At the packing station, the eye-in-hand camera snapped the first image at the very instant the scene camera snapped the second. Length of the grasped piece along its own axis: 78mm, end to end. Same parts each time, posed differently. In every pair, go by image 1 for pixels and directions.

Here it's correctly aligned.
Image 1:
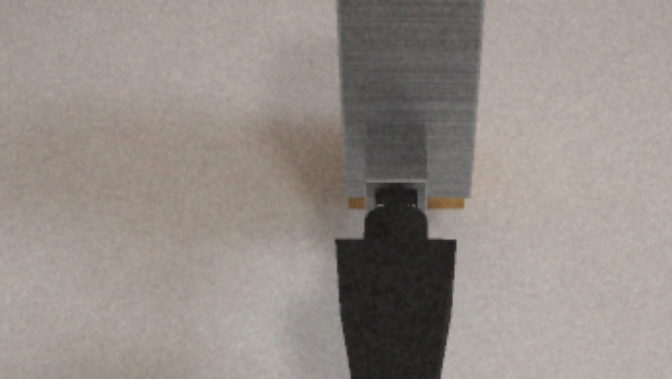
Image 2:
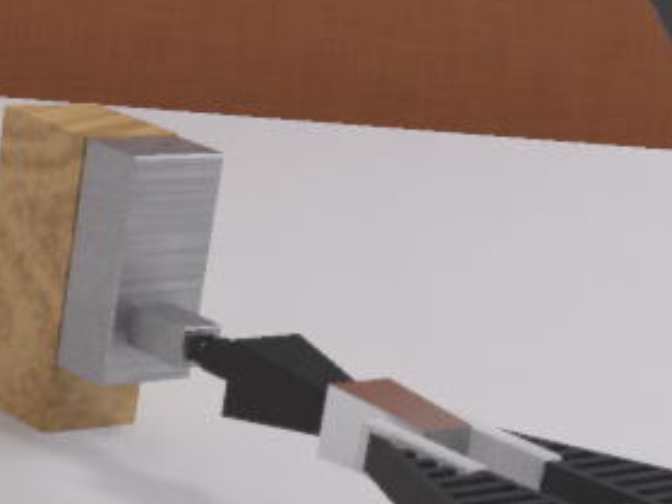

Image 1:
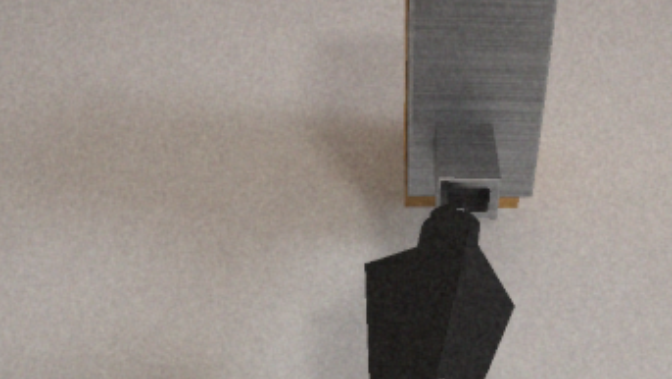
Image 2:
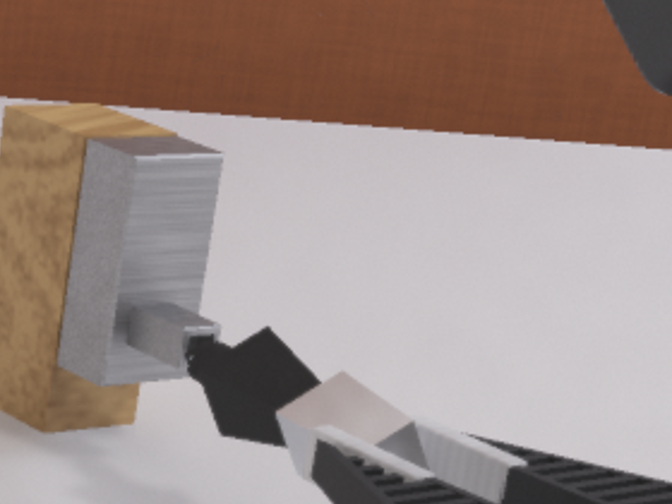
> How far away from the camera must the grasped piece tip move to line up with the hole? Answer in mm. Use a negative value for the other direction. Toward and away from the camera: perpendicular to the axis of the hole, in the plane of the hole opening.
0
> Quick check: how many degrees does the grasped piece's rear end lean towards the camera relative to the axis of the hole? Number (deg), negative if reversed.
+2
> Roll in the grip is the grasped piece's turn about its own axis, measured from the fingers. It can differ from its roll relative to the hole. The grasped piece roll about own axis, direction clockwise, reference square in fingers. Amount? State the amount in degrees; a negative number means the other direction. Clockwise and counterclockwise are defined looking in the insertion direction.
-30
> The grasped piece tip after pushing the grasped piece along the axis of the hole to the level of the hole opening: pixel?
(452, 203)
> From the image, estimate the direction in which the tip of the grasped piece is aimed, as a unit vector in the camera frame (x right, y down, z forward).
[0.16, -0.73, 0.67]
